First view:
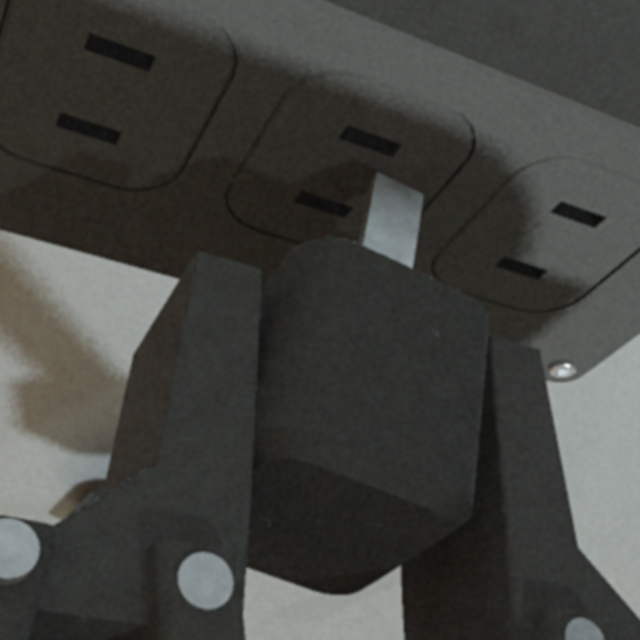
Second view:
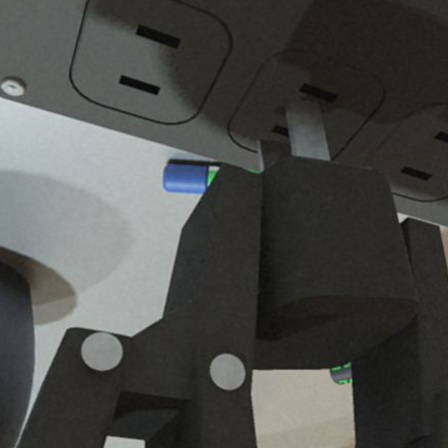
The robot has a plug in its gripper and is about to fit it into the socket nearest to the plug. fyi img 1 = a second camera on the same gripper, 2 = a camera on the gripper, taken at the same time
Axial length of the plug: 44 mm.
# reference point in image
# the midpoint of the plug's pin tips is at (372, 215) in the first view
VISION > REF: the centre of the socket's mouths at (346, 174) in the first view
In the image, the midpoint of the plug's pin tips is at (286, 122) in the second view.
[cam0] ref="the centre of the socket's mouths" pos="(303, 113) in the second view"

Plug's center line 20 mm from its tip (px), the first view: (348, 345)
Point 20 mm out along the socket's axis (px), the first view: (347, 309)
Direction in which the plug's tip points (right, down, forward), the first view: [0.15, -0.81, 0.56]
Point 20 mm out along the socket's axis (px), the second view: (303, 199)
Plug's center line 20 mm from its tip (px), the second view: (302, 215)
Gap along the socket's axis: 4.3 mm
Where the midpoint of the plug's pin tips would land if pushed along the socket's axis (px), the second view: (286, 104)
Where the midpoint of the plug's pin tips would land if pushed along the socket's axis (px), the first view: (371, 188)

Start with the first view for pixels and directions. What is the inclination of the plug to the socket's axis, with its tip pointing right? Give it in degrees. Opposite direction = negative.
9

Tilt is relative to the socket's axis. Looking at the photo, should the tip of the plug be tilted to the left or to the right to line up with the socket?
To the left.

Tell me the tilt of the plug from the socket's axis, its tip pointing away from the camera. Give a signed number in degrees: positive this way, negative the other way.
5

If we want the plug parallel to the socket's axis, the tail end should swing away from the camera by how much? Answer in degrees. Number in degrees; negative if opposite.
5

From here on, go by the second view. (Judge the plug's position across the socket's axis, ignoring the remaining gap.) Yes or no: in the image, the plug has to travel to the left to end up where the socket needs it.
No
